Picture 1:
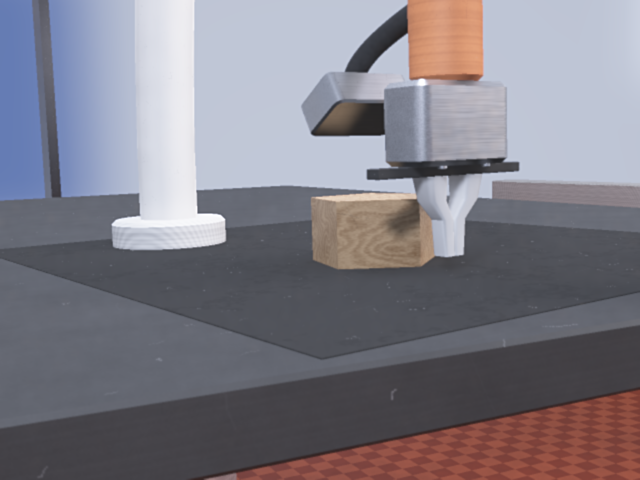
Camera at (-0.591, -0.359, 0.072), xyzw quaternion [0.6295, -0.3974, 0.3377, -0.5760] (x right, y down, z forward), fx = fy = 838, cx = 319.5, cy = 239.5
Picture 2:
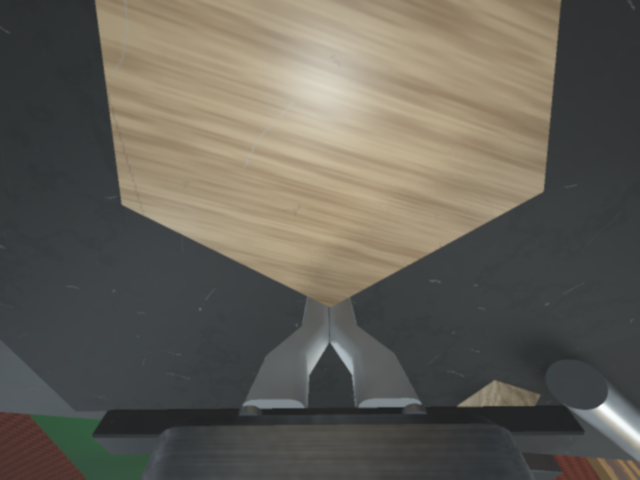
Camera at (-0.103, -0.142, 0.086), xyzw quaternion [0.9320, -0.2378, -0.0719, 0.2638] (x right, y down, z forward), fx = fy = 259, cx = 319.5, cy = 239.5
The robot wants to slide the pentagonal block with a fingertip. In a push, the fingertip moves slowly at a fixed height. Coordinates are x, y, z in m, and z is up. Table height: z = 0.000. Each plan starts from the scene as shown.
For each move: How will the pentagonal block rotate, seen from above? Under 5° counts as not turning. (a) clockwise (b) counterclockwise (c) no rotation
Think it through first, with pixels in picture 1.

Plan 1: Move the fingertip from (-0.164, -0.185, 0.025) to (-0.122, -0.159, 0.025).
Center of mass: (374, 228)
Path: (394, 230) to (379, 223)
The line of the push goes through the center of mass.
That leaves almost no lever to turn it.
Answer: c

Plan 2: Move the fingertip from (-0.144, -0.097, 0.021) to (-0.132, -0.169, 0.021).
Center of mass: (374, 228)
Path: (274, 233) to (389, 233)
Looking along the push, its line passes 0.030 m right of the center of mass.
Pushing on the right turns it counterclockwise.
Answer: b

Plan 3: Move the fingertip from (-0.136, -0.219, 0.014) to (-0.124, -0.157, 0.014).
Center of mass: (374, 228)
Path: (470, 247) to (377, 242)
Looking along the push, its line passes 0.017 m left of the center of mass.
Pushing on the left turns it clockwise.
Answer: a

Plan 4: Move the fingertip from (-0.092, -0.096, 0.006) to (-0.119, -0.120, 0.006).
Center of mass: (374, 228)
Path: (312, 246) to (326, 252)
Looking along the push, its line passes 0.030 m right of the center of mass.
Pushing on the right turns it counterclockwise.
Answer: b

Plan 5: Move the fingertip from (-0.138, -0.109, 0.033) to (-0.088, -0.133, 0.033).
Center of mass: (374, 228)
Path: (296, 212) to (364, 206)
Looking along the push, its line passes 0.021 m left of the center of mass.
Pushing on the left turns it clockwise.
Answer: a
